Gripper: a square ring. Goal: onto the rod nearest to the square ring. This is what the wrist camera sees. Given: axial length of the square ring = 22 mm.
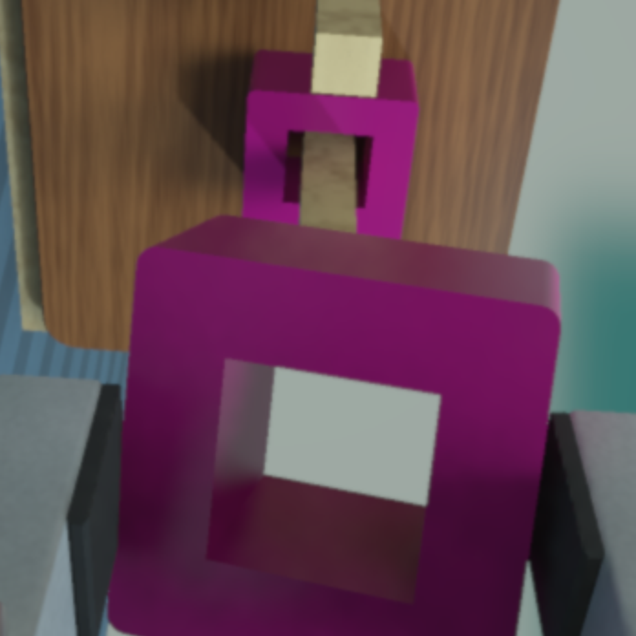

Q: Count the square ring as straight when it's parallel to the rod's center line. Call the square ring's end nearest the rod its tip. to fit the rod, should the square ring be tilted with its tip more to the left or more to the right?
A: left
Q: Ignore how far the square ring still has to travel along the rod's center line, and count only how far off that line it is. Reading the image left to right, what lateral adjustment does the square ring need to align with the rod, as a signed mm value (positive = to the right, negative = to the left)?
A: -0.8 mm
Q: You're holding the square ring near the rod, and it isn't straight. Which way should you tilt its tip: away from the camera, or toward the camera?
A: toward
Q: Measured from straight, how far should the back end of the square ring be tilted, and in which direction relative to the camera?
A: 25°, away from the camera
